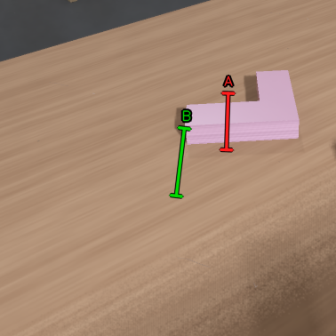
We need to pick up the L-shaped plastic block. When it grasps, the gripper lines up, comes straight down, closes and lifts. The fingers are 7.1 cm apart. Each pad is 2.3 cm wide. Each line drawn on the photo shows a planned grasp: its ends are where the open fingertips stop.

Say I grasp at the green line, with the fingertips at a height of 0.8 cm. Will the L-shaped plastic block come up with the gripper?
No
